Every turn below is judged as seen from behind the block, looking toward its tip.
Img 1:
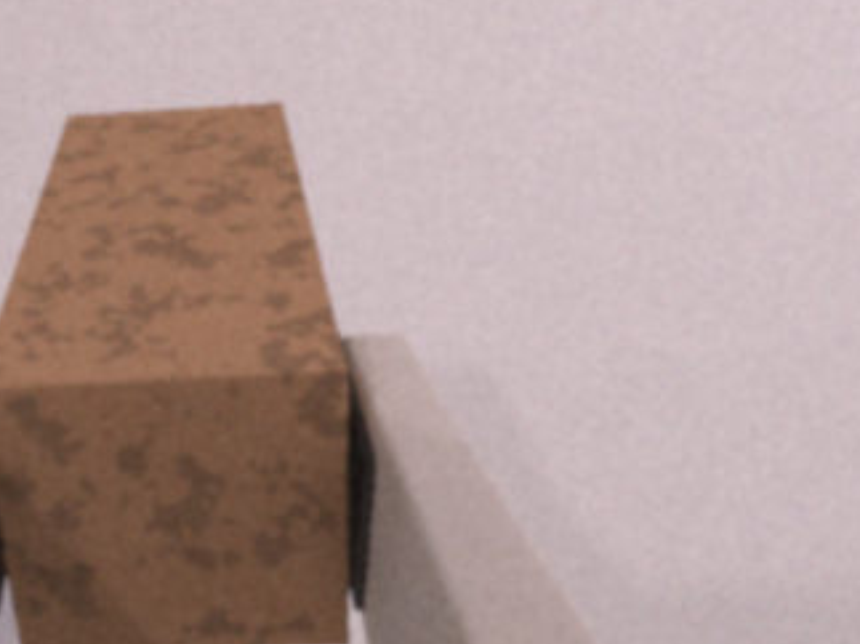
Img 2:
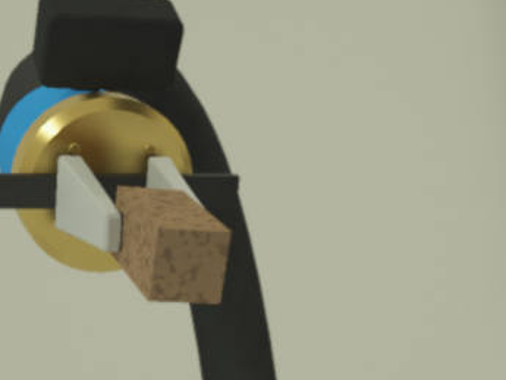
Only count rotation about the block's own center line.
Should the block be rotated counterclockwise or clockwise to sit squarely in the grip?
Clockwise
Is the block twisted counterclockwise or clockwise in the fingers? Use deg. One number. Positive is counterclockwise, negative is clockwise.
4
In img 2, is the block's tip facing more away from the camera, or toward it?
Toward
